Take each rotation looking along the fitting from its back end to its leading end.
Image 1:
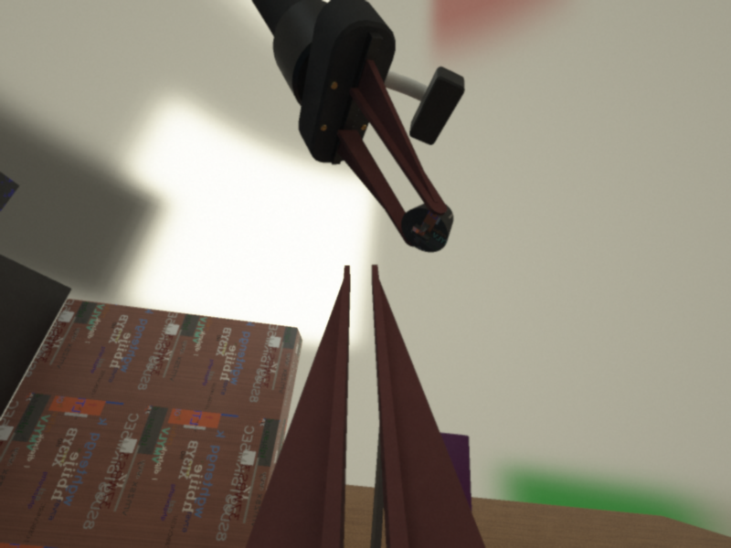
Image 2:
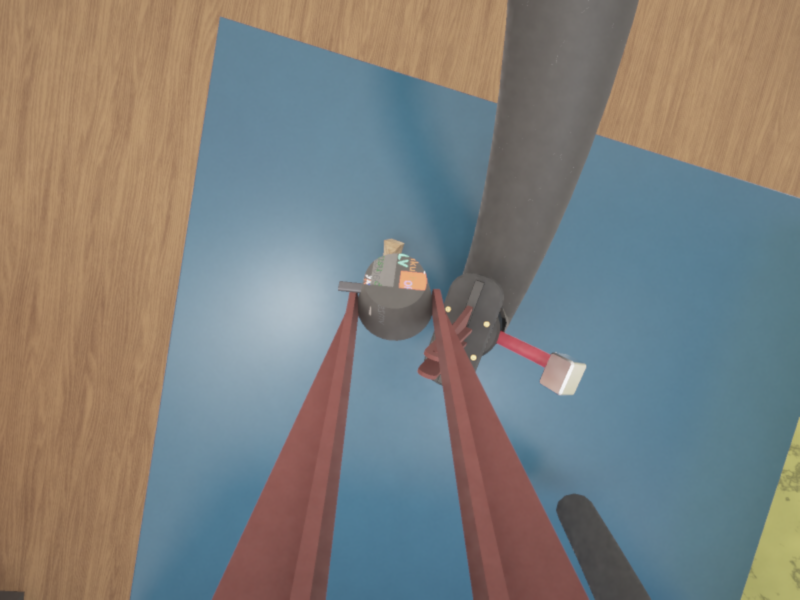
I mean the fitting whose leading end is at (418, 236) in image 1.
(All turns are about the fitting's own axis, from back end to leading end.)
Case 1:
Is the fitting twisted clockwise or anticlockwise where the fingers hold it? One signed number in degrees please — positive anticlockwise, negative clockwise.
-8
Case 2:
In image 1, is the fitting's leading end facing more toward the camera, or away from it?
Toward
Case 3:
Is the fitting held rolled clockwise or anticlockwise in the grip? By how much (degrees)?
Clockwise, 8 deg
